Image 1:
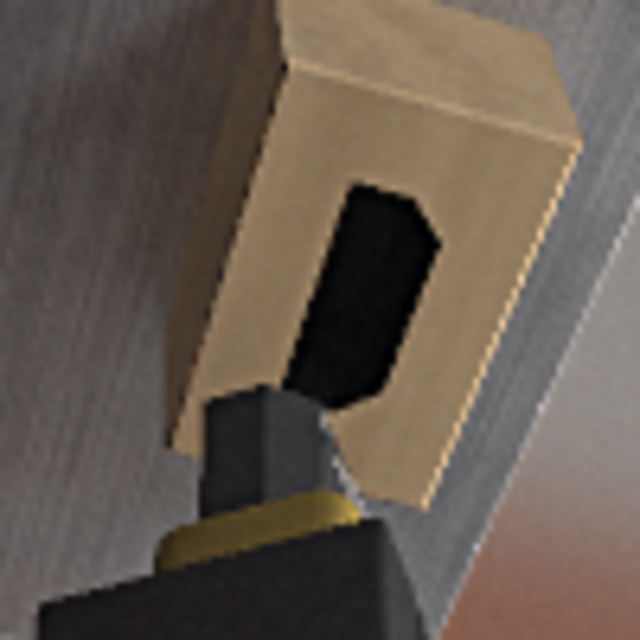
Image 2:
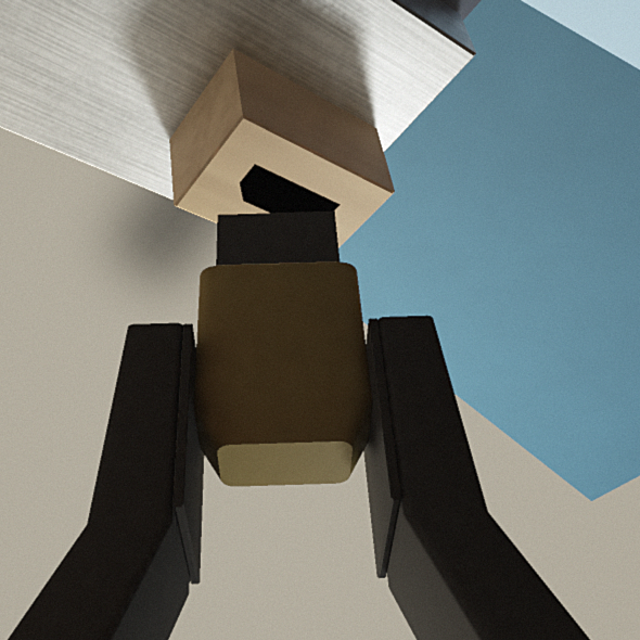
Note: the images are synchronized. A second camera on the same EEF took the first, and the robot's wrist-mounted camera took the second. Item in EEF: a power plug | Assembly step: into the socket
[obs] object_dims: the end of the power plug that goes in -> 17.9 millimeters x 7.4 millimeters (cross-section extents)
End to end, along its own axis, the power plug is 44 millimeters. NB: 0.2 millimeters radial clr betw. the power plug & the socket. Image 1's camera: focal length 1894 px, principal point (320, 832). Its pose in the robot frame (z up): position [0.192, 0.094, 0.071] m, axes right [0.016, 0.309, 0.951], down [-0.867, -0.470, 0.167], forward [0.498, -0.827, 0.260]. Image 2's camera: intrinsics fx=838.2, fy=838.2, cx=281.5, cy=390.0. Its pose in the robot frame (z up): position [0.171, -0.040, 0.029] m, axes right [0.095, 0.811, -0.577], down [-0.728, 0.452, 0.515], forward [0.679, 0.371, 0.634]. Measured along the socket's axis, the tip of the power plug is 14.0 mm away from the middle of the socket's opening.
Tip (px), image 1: (297, 481)
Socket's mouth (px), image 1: (361, 307)
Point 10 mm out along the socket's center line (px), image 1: (373, 383)
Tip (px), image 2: (276, 230)
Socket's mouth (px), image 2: (285, 199)
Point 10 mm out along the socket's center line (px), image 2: (293, 241)
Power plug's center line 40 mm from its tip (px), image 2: (284, 441)
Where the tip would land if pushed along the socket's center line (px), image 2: (266, 170)
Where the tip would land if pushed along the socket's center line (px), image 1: (286, 372)
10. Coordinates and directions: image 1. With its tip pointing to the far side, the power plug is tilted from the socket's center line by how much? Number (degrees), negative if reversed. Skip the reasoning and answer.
-5.8
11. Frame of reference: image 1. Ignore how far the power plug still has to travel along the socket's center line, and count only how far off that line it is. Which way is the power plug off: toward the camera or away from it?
Away from the camera, 5 mm.
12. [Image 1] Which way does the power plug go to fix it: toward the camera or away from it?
Toward the camera, 5 mm.
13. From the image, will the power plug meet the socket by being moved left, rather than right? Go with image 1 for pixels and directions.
No
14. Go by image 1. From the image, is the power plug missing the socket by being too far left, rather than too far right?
Yes
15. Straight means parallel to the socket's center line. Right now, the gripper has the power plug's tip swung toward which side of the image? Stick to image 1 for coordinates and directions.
Right
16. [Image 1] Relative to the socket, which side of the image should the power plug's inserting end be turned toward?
Left
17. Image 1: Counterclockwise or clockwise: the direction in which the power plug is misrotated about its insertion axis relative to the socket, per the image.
counterclockwise
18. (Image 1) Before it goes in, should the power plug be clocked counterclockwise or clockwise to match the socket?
clockwise
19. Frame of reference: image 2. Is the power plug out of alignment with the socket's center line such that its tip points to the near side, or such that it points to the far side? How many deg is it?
Far side, 4.5°
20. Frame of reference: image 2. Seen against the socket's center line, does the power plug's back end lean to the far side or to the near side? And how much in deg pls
Near side, 4.5°
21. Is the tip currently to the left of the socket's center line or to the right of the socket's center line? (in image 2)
Left
